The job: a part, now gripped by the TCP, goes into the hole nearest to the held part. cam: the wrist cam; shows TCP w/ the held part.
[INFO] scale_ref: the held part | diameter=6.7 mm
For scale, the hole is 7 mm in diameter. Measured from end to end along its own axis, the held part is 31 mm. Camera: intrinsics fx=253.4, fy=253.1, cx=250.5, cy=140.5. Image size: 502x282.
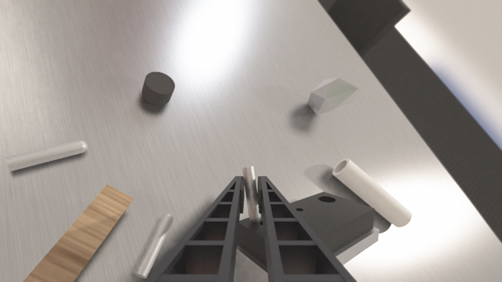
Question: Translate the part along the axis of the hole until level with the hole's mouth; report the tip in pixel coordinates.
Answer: (255, 222)
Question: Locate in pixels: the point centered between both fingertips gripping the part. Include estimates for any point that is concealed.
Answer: (250, 186)
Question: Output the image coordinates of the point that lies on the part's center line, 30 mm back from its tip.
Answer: (248, 169)
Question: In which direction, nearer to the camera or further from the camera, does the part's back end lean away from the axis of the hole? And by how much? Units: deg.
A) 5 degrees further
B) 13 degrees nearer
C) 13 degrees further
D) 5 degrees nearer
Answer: C
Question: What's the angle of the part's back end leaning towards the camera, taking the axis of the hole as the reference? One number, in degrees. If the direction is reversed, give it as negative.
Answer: -13
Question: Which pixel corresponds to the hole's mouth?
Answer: (265, 222)
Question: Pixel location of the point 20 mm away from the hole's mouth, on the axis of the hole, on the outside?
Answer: (265, 188)
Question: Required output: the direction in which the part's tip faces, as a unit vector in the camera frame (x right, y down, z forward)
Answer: [0.14, 0.99, -0.08]
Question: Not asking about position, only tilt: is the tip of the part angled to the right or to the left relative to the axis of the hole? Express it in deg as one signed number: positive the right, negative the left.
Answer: 9
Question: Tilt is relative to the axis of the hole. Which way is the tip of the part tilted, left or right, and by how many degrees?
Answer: Right, 9 degrees
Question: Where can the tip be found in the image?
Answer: (255, 221)
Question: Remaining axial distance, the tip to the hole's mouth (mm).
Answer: 0 mm
